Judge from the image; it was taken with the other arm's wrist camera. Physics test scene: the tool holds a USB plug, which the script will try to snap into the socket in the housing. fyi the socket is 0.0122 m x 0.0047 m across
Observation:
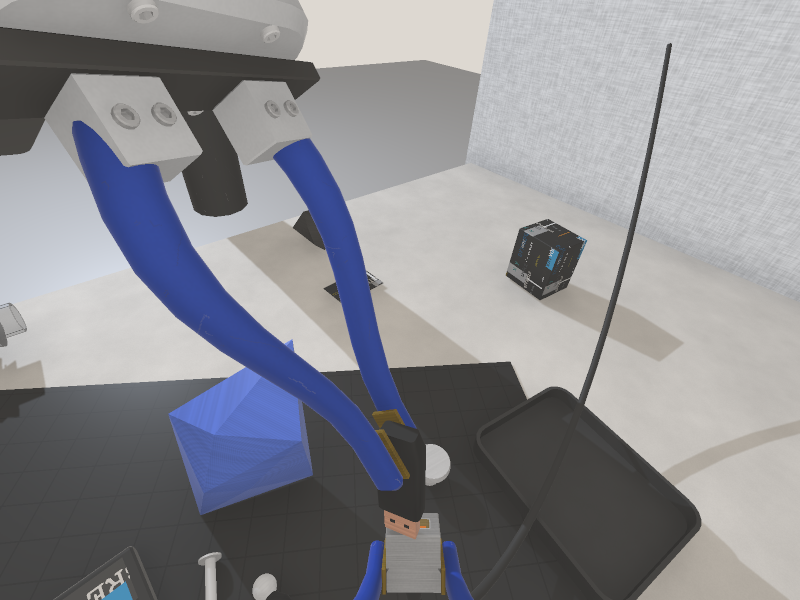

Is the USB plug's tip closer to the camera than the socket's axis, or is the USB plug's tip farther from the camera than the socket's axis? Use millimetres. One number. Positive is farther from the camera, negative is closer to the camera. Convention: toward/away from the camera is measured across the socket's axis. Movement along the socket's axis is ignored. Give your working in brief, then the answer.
Leading end at (402, 527), socket at (412, 523)
Gap along the axis ≈ 1.5 mm
Pushed straight in, it lands at (402, 531)
Its miss has a component of 7.8 px closer to the camera
Scale that way ≈ 1.98 px/mm
Offset = 7.8 / 1.98 = 3.9 mm
Final answer: -3.9

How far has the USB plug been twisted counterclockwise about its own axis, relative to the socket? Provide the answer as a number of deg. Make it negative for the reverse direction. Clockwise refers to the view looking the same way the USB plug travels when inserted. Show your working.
Across its leading end, its midline runs from (387, 521) to (417, 534)
Matched to the socket, that would run from (385, 527) to (418, 527)
So it's rolled about 23° clockwise
Final answer: -23

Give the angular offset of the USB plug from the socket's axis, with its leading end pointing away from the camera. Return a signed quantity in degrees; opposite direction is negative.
20

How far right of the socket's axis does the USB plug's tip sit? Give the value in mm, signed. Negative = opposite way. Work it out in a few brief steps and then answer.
Leading end at (402, 527), socket at (412, 523)
Gap along the axis ≈ 1.5 mm
Pushed straight in, it lands at (402, 531)
Its miss has a component of 10.6 px left
Scale that way ≈ 2.73 px/mm
Offset = 10.6 / 2.73 = 3.9 mm
Final answer: -3.9

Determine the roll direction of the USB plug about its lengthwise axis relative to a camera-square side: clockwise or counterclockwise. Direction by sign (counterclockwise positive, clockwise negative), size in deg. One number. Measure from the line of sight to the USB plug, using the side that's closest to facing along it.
-25

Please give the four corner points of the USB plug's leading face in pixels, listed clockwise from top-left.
(389, 516), (420, 528), (415, 540), (384, 527)

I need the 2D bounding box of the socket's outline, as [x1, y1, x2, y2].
[396, 519, 429, 528]

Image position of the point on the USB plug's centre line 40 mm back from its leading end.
(399, 449)

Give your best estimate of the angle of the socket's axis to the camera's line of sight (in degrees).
52°

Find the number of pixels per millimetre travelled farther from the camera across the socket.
1.9

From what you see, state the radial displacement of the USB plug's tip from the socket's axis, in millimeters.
5.5 mm
